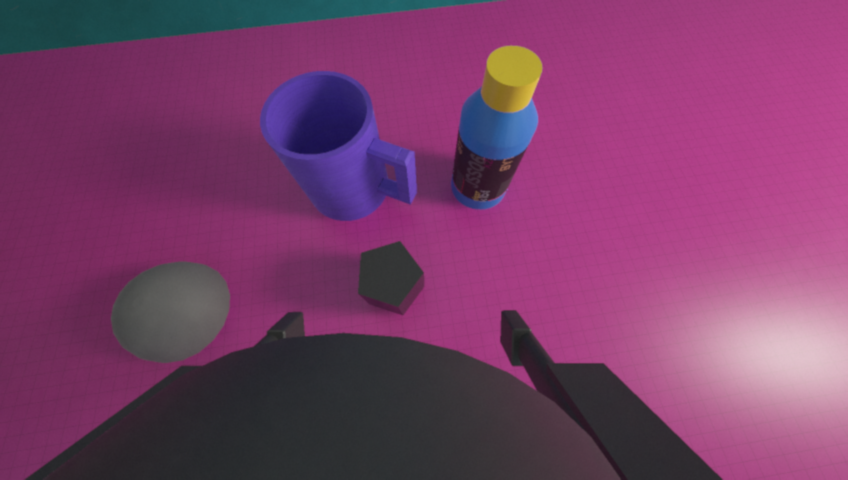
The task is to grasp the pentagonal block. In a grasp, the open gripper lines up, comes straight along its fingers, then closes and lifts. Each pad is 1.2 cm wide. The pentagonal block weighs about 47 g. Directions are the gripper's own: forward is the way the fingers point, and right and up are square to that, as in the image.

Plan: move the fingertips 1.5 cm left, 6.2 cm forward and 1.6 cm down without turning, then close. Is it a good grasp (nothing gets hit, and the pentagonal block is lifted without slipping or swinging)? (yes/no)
no
